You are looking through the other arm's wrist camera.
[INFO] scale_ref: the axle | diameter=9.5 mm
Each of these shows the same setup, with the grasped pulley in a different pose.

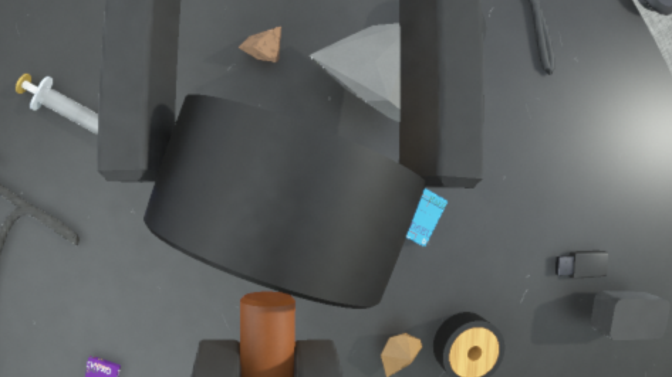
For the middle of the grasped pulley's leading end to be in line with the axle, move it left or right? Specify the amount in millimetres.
1.0 mm right

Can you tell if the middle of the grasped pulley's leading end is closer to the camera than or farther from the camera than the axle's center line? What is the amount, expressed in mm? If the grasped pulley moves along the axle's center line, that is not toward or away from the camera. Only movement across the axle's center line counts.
1.9 mm closer

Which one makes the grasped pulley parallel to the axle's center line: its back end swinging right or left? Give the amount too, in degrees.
19 degrees left

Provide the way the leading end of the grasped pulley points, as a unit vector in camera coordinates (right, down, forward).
[-0.35, 0.92, 0.18]

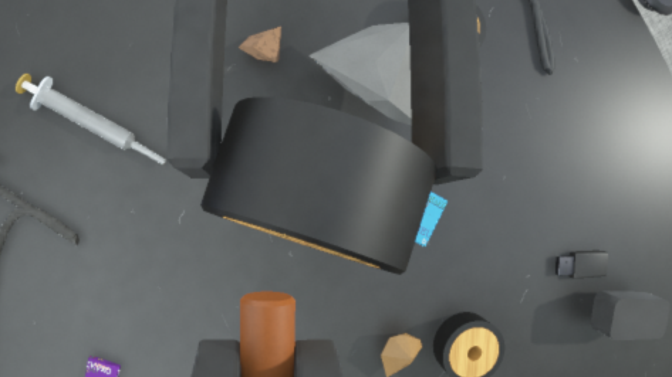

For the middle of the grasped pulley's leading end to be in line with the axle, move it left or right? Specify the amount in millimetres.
6.0 mm left

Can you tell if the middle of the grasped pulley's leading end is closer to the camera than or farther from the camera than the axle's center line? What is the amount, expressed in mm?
11.6 mm farther

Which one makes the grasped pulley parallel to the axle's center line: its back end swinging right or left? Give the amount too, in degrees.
17 degrees left

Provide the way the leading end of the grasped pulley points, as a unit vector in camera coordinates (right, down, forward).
[-0.31, 0.95, 0.06]

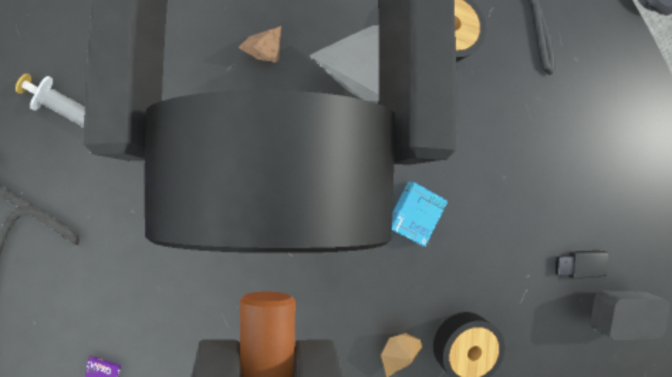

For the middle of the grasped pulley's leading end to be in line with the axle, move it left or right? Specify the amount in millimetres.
0.0 mm

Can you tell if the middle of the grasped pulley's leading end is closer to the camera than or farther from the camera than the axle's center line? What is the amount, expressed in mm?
0.0 mm

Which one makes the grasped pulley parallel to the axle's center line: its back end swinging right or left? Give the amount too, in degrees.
0 degrees

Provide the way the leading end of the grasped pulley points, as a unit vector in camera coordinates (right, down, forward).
[-0.02, 0.98, 0.19]

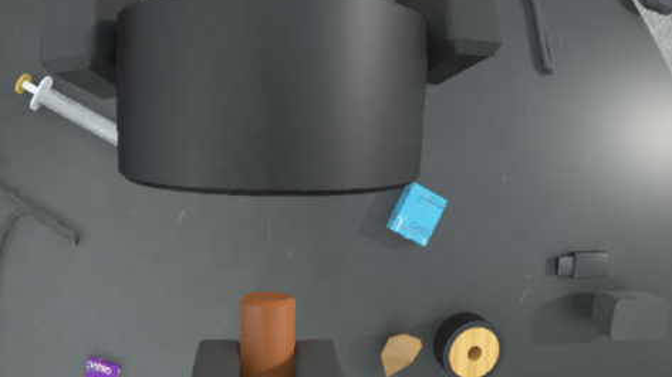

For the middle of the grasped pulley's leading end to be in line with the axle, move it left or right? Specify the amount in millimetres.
0.1 mm right

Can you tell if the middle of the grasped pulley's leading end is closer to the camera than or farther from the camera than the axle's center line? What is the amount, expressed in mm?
13.8 mm closer

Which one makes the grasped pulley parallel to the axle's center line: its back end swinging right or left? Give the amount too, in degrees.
0 degrees

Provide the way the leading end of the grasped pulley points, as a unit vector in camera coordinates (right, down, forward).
[-0.03, 0.93, 0.36]

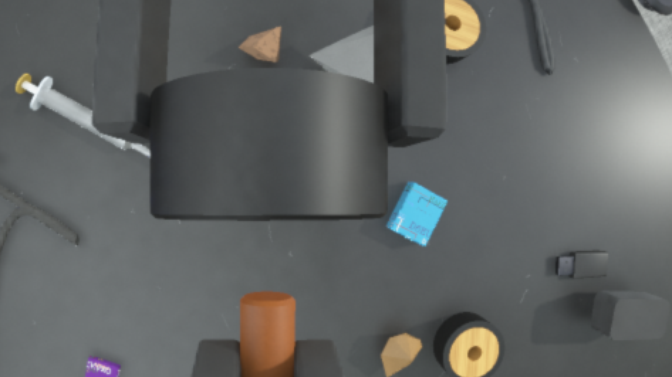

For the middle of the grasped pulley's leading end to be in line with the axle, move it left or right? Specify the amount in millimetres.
0.0 mm

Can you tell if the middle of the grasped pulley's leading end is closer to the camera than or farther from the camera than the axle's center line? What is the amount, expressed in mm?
3.7 mm farther

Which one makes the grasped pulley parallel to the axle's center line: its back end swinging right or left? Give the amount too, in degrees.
1 degree right

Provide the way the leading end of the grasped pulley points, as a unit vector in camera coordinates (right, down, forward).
[0.00, 0.98, 0.17]
